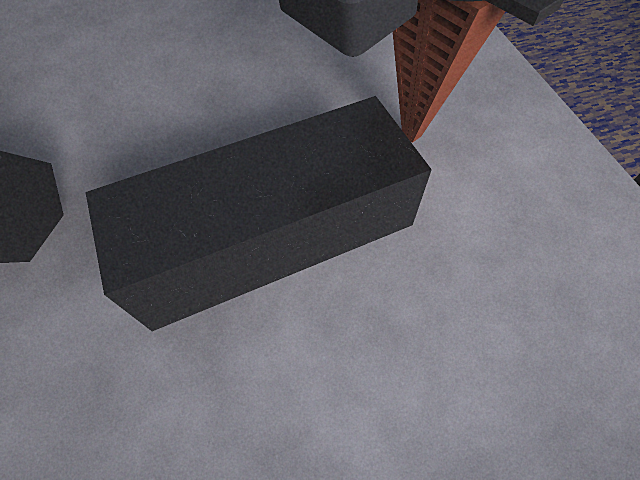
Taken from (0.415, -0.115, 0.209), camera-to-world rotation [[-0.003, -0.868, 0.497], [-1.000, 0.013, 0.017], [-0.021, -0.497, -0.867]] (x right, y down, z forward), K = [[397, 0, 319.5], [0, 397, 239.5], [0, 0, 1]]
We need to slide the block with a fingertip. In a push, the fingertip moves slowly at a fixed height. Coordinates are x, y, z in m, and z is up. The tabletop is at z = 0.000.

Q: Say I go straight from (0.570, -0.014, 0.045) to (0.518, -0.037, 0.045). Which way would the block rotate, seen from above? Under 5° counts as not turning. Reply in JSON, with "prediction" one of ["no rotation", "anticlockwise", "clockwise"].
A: {"prediction": "anticlockwise"}
